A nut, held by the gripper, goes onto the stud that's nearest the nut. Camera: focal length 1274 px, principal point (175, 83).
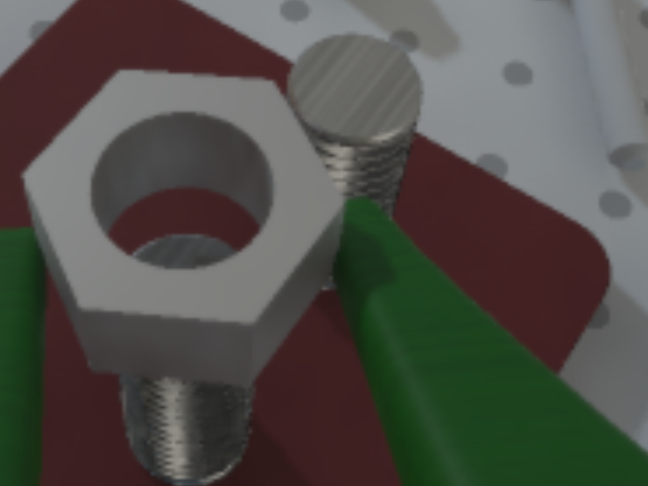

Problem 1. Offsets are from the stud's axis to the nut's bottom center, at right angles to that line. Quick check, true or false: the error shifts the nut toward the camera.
False
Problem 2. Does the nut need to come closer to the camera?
Yes.
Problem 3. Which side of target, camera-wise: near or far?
Far.
